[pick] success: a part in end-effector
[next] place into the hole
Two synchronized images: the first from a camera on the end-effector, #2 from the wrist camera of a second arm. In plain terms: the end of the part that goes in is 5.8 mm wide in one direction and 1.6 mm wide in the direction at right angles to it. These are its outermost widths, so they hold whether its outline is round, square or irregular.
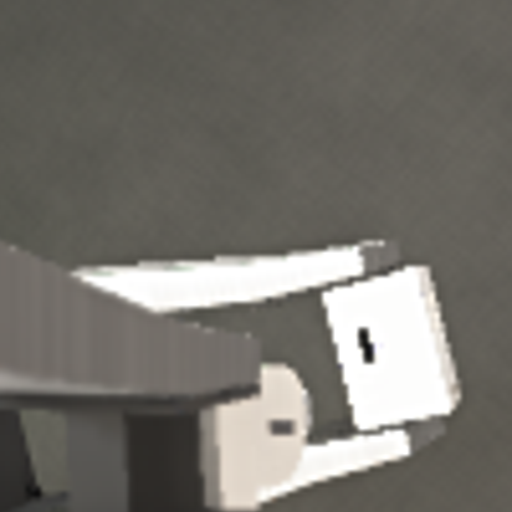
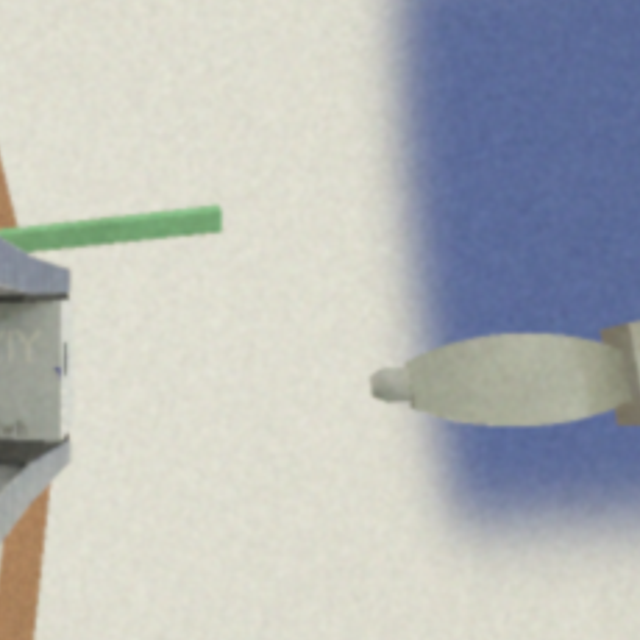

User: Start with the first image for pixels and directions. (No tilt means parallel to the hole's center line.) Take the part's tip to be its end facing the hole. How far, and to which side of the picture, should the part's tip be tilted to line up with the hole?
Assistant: 4.6° to the left

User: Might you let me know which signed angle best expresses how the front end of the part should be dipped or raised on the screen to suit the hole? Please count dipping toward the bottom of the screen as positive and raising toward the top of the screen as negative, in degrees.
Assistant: -3.8°

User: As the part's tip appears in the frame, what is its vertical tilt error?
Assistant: Tip tilted down

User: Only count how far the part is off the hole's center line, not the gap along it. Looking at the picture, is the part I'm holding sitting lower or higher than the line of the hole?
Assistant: lower

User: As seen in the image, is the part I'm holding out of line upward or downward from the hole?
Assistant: downward
